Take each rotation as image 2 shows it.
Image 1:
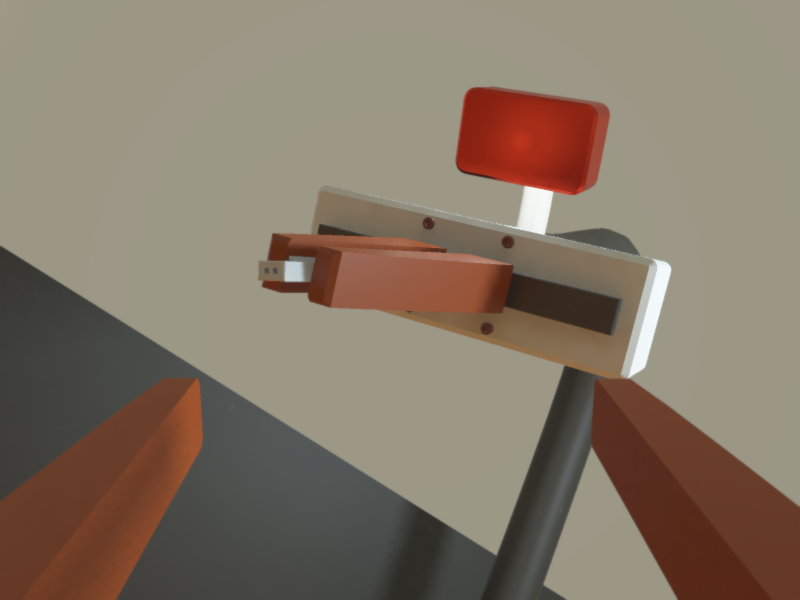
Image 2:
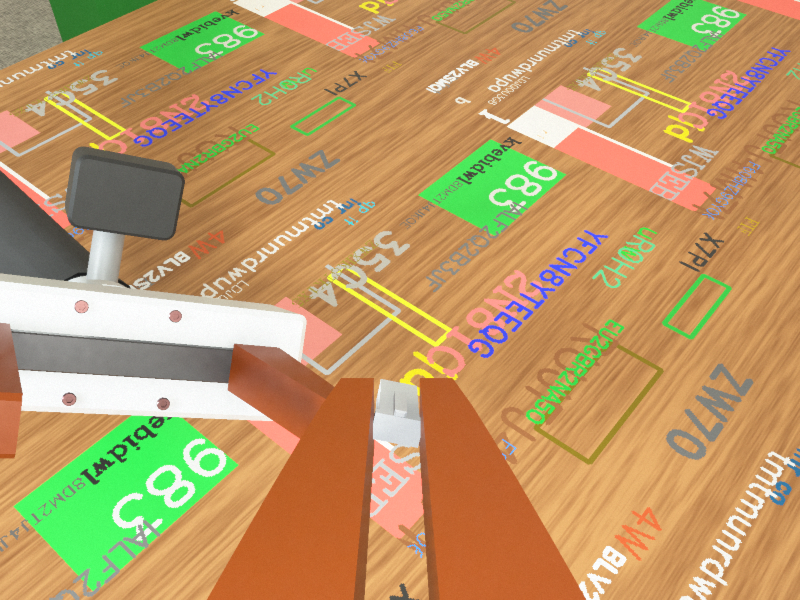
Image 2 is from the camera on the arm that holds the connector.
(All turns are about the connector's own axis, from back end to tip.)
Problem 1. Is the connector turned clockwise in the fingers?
yes
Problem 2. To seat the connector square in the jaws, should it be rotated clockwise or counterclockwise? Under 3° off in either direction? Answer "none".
counterclockwise
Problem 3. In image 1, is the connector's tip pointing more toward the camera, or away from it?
toward
